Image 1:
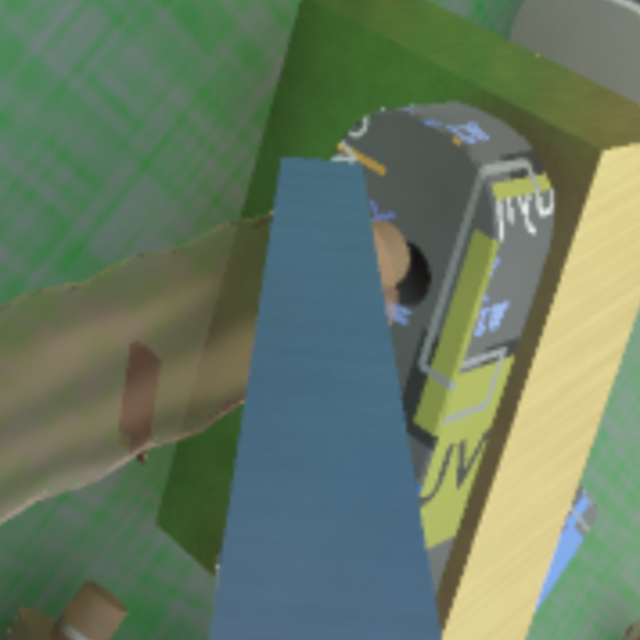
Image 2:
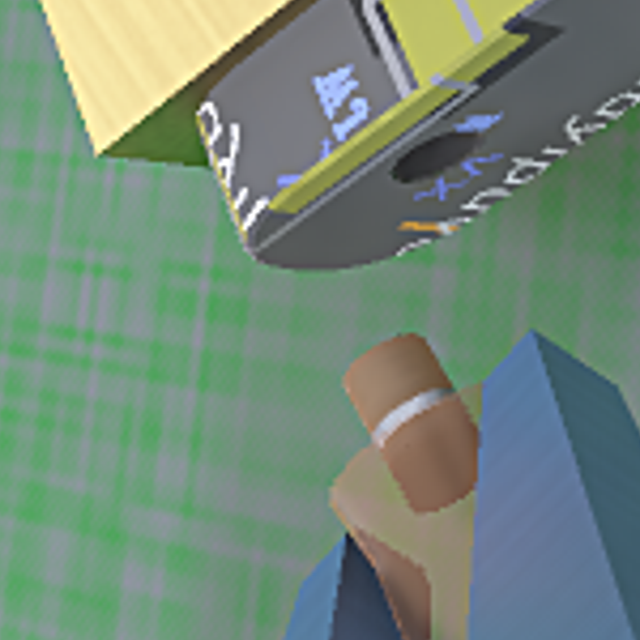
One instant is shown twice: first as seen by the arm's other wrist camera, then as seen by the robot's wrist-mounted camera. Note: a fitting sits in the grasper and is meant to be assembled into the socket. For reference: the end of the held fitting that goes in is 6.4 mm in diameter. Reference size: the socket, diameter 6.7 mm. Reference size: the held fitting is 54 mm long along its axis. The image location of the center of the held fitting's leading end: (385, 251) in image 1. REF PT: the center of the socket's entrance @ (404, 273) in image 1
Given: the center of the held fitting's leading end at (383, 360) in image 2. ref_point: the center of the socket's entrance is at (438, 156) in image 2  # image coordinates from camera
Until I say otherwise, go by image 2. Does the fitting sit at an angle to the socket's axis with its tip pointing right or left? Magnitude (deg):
Left, 7°
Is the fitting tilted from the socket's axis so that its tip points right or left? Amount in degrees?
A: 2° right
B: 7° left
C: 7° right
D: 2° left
B
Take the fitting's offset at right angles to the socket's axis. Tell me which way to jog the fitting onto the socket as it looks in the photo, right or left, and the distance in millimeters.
Right, 9.0 millimeters
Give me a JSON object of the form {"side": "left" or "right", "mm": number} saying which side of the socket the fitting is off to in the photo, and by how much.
{"side": "left", "mm": 9.0}
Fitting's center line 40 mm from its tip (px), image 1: (38, 395)
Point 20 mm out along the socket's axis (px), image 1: (272, 306)
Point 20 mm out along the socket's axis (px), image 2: (550, 411)
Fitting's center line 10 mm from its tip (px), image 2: (454, 485)
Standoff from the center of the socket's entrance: 12.3 mm
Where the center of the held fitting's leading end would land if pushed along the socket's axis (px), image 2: (319, 204)
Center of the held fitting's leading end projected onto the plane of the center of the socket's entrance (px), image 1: (461, 233)
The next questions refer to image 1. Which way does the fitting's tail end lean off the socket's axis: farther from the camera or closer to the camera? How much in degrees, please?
Farther, 5°
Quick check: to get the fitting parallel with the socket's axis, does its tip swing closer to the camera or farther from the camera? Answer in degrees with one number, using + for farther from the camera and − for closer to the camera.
5
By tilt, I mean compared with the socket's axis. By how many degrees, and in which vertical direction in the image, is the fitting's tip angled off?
7° up
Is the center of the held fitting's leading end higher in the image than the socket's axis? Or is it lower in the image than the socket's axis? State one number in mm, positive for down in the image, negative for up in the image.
-2.5
